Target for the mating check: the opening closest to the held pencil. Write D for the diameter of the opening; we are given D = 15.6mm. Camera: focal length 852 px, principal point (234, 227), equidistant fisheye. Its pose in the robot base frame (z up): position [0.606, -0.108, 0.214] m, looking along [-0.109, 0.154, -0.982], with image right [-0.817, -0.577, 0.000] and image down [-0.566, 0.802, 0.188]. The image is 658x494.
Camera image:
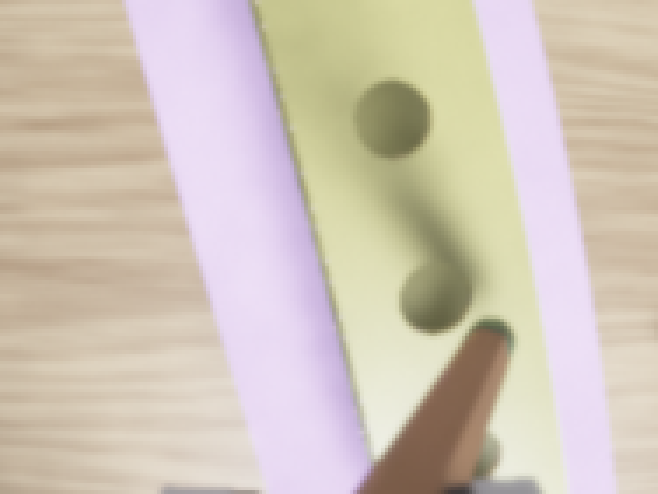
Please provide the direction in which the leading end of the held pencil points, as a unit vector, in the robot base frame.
[-0.38, -0.11, -0.92]
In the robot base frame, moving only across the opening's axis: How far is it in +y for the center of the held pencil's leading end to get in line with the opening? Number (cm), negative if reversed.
0.06
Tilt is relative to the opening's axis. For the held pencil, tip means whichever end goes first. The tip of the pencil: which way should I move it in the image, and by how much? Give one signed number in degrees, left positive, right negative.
22°
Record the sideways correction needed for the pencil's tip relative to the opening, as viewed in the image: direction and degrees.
Left, 22°
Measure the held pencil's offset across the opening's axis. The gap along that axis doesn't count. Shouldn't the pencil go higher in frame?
Yes
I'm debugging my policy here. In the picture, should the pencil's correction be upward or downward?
Upward
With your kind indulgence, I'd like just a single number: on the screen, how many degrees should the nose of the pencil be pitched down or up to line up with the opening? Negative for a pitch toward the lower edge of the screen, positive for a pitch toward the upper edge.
+8°
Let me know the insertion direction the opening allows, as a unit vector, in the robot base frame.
[0.00, 0.00, -1.00]
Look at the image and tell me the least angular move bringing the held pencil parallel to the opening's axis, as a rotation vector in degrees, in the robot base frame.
[6, -23, 0]
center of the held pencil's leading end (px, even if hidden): (491, 340)
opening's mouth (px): (435, 299)
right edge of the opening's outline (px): (472, 298)
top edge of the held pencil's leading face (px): (493, 320)
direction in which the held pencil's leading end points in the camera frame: [0.37, -0.04, 0.93]
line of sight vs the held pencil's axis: 11°
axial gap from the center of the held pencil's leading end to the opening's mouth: 0.88 cm
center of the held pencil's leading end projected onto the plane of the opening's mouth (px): (479, 327)
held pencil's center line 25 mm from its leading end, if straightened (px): (532, 386)
